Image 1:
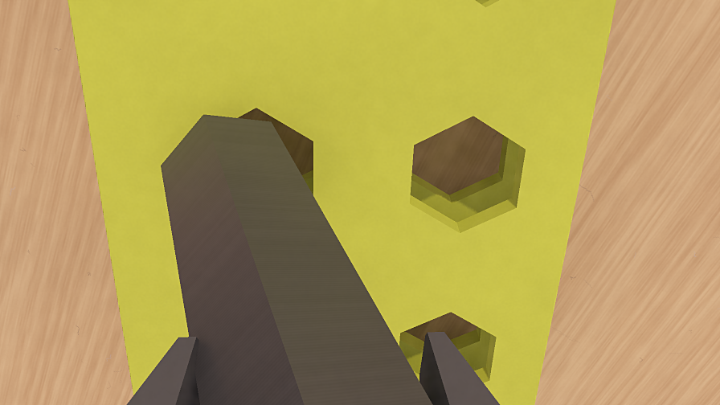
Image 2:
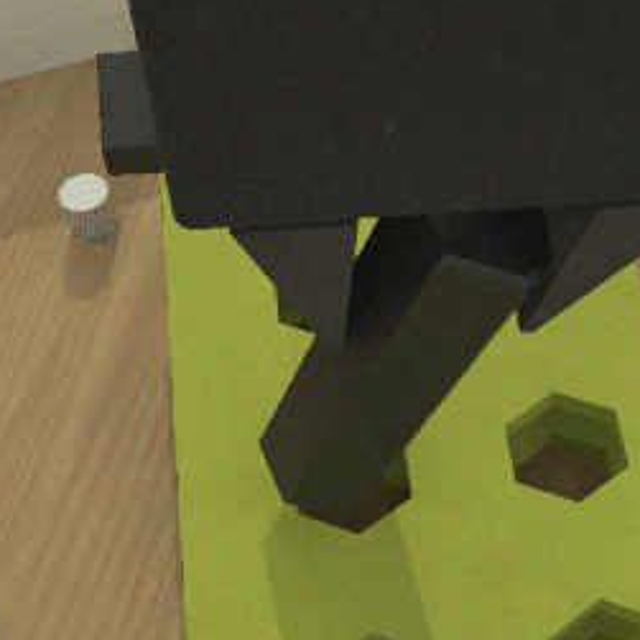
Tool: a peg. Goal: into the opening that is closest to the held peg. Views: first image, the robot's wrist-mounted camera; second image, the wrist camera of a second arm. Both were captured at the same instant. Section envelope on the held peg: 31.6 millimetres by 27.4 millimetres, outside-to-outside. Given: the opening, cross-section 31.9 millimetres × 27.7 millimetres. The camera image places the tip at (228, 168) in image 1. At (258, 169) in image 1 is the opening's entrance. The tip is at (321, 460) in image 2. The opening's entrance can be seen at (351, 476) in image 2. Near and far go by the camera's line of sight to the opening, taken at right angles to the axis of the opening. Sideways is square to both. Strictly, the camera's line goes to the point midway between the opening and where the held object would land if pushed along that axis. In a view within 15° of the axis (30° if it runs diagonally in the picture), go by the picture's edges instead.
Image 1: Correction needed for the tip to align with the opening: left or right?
right
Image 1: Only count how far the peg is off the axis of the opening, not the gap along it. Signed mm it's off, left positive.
6.6 mm
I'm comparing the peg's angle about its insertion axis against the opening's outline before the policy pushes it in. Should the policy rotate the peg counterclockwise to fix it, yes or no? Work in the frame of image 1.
No.
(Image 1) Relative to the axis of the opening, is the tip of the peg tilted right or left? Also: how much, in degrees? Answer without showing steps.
23 degrees left
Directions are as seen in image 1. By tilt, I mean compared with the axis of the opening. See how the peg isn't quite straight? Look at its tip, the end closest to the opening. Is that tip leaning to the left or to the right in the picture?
Left
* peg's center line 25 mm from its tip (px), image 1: (248, 222)
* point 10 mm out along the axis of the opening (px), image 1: (251, 184)
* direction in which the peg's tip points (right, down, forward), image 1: [-0.35, -0.50, 0.79]
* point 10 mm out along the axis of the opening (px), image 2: (347, 455)
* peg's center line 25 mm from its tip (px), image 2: (353, 413)
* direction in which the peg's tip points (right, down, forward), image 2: [-0.35, 0.35, 0.87]
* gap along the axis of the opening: 5.8 mm
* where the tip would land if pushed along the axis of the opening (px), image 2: (324, 472)
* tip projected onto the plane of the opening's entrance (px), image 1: (233, 159)
